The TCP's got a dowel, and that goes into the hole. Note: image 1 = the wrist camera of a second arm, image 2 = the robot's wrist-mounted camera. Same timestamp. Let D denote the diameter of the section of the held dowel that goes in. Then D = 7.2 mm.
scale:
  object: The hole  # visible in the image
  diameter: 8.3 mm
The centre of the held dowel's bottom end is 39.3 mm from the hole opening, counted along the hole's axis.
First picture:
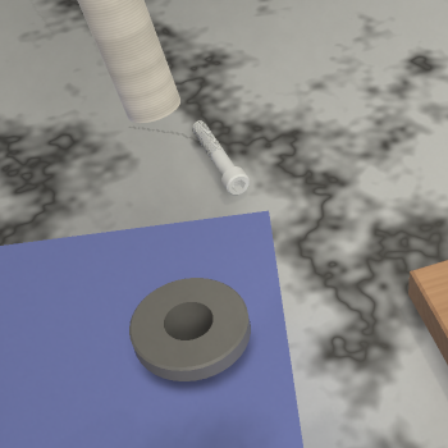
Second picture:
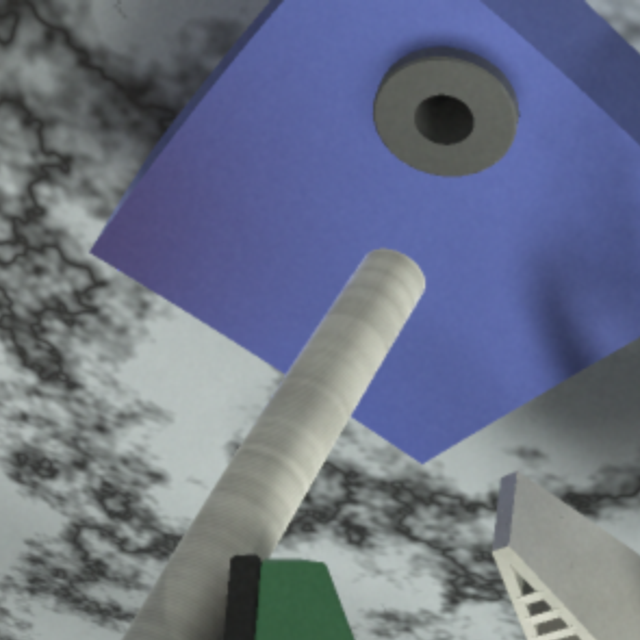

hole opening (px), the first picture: [188, 320]
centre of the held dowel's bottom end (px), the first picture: [153, 107]
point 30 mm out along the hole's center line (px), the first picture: [147, 180]
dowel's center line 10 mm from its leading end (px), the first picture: [123, 31]
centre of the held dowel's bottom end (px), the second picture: [393, 276]
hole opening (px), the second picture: [444, 120]
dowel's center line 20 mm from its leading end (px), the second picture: [310, 408]
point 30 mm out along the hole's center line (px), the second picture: [408, 250]
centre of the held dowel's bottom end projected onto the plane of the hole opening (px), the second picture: [443, 96]
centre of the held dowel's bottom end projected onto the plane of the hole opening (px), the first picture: [205, 306]

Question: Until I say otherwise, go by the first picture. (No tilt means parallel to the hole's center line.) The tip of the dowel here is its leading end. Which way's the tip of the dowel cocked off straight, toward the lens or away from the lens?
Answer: Toward

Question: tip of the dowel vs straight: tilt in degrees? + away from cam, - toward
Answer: -10°

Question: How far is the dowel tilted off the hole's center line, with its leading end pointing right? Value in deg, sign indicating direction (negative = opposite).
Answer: 7

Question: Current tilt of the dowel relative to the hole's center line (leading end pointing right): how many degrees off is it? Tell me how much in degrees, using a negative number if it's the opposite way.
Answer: 7

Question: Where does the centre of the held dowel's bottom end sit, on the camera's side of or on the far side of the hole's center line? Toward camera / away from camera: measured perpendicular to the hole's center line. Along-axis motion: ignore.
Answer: far side
